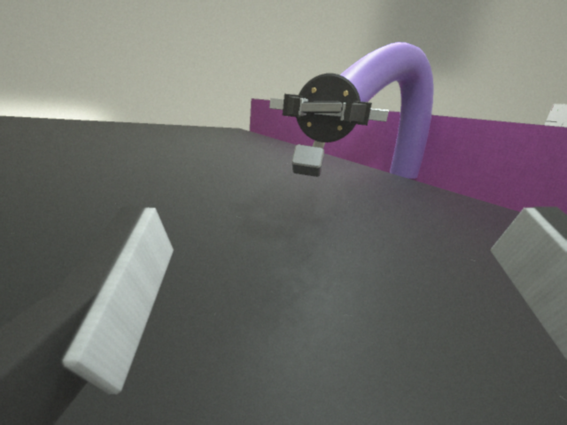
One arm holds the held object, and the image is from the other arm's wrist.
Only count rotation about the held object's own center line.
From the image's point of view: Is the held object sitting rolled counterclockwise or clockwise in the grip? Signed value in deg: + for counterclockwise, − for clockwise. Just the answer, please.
+6
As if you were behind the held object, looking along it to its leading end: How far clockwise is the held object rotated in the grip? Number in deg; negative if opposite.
+6
